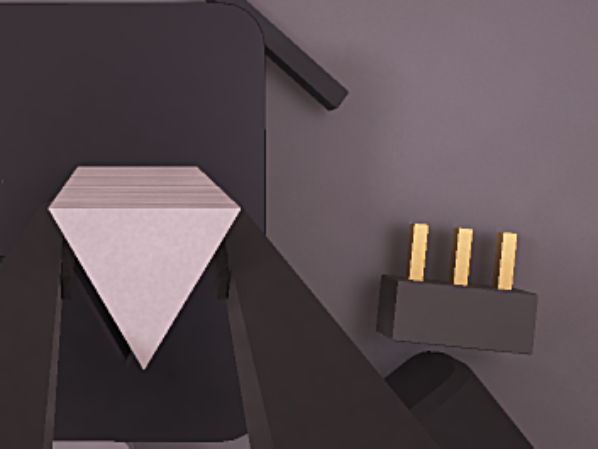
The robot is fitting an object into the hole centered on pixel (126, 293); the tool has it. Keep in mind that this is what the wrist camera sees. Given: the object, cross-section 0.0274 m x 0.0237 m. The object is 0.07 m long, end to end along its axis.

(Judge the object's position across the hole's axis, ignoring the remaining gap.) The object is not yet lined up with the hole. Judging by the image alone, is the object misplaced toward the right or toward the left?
Toward the right
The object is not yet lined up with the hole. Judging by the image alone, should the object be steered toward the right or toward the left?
Toward the left
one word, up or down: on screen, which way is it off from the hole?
up
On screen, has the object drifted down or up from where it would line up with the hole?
Up
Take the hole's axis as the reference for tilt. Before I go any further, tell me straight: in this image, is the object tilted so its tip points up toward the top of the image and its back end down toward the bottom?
Yes
